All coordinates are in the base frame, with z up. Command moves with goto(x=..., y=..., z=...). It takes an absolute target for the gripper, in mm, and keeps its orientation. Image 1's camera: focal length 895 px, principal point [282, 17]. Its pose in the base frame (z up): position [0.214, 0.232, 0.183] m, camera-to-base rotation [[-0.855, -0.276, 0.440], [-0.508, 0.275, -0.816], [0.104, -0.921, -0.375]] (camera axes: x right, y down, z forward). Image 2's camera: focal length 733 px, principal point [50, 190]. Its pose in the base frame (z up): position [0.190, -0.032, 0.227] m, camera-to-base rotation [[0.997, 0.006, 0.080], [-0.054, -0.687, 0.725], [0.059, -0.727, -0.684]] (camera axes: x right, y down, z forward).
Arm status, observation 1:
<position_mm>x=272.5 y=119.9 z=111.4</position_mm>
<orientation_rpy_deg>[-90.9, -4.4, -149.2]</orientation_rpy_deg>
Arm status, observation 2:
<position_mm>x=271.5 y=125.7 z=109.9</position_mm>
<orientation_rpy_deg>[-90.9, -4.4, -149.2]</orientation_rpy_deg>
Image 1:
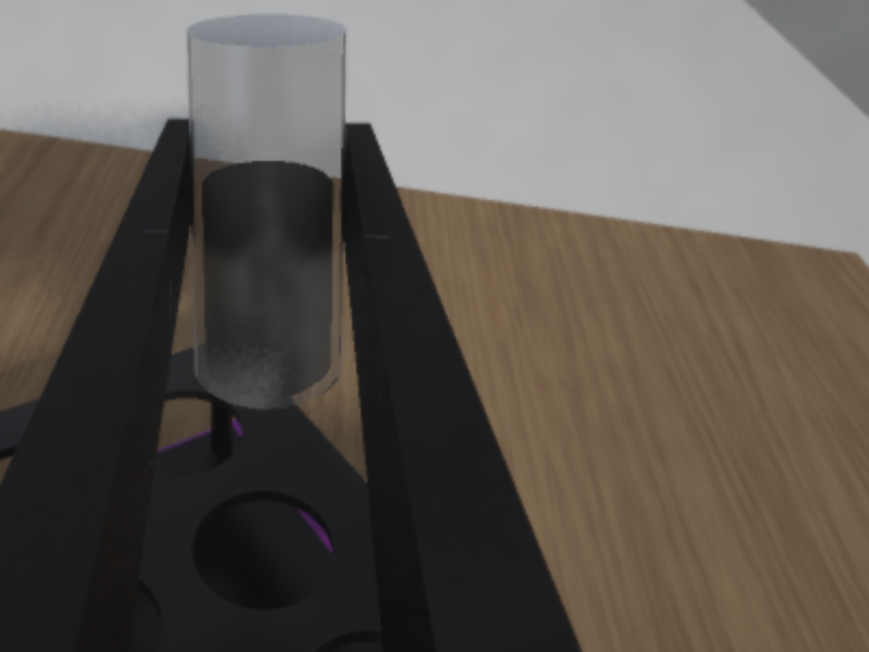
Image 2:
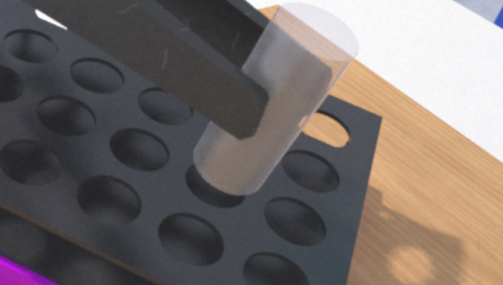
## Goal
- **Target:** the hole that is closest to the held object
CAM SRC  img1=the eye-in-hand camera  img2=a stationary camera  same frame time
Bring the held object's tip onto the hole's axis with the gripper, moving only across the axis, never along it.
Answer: goto(x=271.6, y=125.5, z=109.9)
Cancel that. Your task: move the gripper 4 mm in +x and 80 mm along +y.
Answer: goto(x=275.5, y=205.7, z=109.9)
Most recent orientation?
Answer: [-90.9, -4.4, -149.2]
